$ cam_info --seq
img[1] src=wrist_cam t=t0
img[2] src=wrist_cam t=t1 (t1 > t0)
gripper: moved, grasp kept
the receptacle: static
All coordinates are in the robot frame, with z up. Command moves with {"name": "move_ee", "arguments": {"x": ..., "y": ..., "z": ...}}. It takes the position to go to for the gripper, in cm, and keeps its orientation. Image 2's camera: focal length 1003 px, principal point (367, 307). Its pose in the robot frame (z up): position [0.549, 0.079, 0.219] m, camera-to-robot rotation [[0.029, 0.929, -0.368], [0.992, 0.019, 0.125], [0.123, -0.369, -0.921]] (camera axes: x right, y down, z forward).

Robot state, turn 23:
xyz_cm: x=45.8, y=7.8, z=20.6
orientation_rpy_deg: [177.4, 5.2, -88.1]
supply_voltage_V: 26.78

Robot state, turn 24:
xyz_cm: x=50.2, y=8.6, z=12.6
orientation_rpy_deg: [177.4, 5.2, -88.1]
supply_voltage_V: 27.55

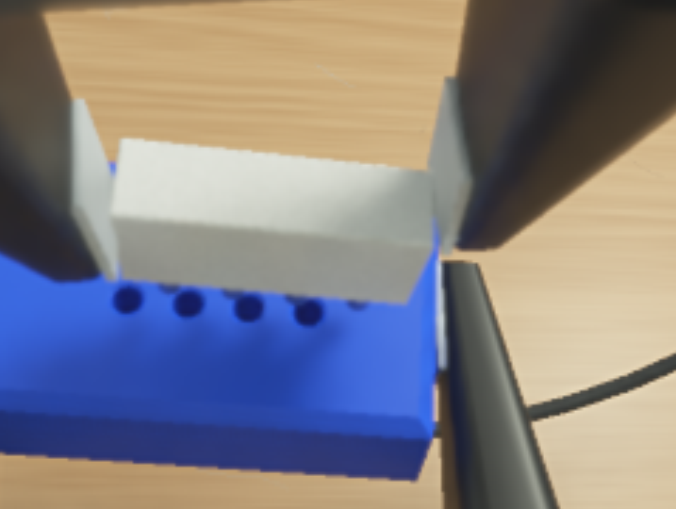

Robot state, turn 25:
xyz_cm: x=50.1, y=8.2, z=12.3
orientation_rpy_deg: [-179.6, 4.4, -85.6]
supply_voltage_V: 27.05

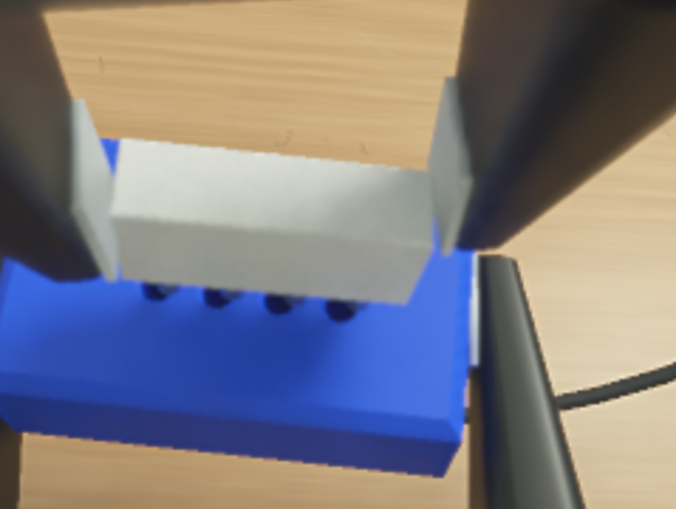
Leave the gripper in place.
{"name": "move_ee", "arguments": {"x": 50.1, "y": 8.2, "z": 12.3}}
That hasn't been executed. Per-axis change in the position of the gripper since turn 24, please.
x=-0.1, y=-0.4, z=-0.3
